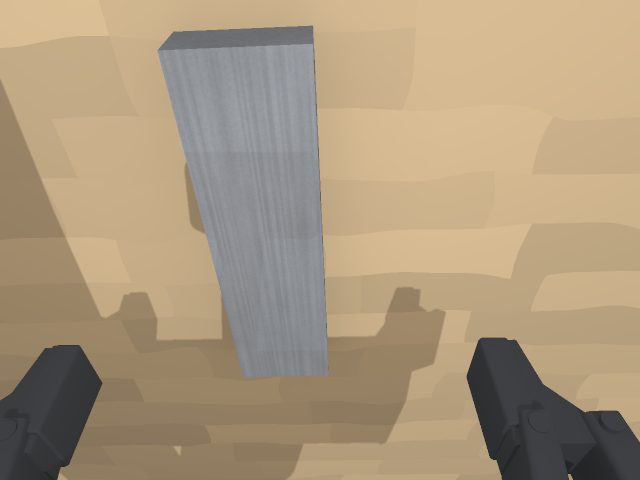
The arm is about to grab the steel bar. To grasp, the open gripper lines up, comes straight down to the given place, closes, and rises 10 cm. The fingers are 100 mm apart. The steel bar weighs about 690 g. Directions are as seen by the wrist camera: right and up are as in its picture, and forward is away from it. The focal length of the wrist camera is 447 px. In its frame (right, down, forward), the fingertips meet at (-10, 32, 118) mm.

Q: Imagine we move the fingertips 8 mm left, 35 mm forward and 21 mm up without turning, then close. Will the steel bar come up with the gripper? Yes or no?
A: No

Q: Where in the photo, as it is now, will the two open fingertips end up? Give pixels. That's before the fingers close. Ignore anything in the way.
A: (122, 276) and (414, 270)

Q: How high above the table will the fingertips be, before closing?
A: 21 mm

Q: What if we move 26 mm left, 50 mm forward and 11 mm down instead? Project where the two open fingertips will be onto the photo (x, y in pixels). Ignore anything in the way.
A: (90, 356) and (355, 351)
